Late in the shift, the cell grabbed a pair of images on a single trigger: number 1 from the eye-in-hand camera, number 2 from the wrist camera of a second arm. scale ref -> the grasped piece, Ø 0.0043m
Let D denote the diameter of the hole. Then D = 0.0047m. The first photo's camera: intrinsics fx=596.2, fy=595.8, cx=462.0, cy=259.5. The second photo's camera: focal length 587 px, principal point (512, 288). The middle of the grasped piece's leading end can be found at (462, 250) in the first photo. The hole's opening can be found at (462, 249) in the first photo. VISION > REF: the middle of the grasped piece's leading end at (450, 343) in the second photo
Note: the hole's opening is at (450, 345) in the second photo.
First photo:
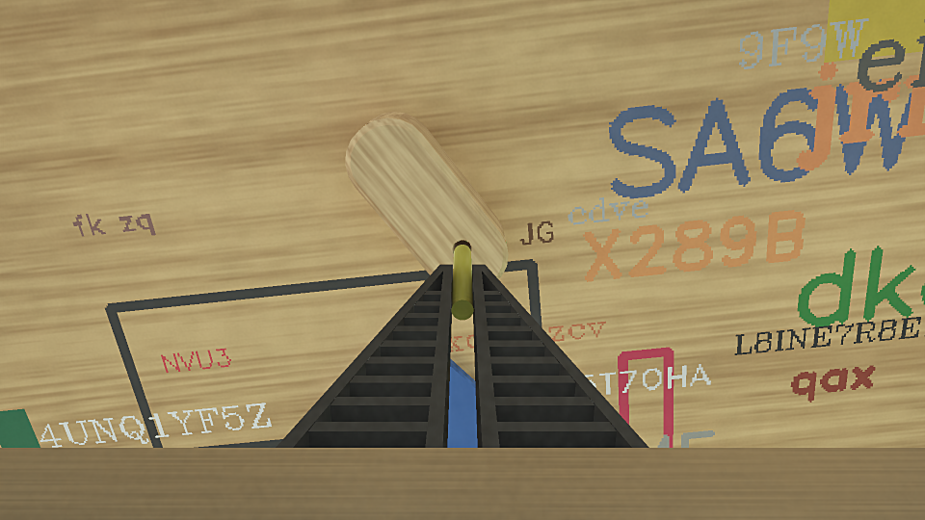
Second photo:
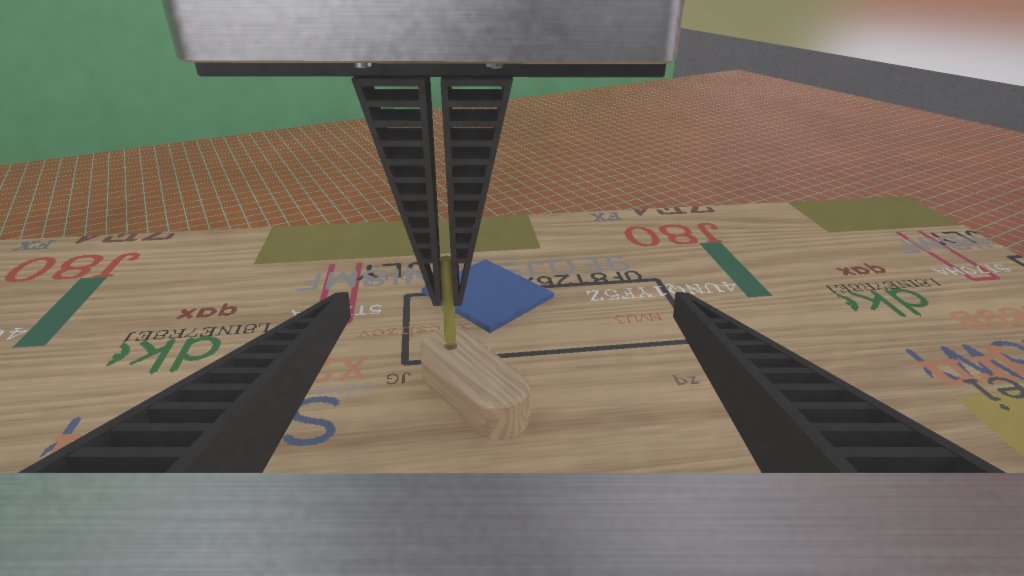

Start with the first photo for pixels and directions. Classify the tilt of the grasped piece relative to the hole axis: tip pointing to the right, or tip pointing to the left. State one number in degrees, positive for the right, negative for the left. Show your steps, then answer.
Tip at (462, 250)
30 mm back along its center line: (462, 298)
If it were straight, that would be at (462, 298)
The difference has a component of 0.0 px to the left
At about 4.87 px/mm, that's 0.0 / 4.87 = 0.0 mm
Its tail end leans asin(0.0 / 30) = 0° that way
Answer: 0
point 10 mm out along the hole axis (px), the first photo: (462, 262)
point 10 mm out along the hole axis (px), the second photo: (449, 323)
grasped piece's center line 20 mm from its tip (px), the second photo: (448, 298)
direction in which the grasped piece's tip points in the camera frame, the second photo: [-0.01, 0.86, 0.52]
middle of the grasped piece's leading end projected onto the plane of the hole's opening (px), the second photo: (450, 345)
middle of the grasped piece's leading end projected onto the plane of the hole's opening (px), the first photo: (462, 249)
